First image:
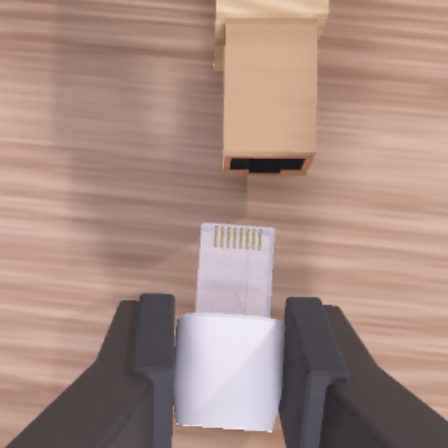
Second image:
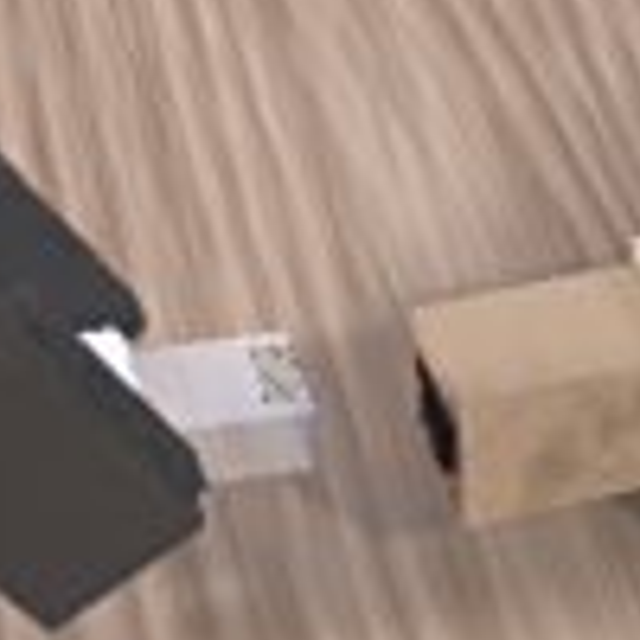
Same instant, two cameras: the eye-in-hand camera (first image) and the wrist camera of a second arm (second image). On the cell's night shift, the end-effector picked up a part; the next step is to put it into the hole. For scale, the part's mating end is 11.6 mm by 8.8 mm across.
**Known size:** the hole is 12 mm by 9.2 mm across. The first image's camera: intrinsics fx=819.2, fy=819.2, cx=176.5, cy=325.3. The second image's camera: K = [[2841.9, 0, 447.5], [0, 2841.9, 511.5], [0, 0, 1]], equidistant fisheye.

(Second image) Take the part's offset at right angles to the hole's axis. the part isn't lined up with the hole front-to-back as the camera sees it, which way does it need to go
forward, toward the camera
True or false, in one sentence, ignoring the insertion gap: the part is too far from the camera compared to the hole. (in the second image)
True, it is too far from the camera.
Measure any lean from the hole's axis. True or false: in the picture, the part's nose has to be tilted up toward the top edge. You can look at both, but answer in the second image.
True
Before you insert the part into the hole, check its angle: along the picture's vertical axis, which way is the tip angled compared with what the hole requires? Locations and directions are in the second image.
Down
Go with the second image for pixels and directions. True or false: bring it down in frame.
True
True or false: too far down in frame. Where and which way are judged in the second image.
False
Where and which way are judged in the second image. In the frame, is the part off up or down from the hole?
up
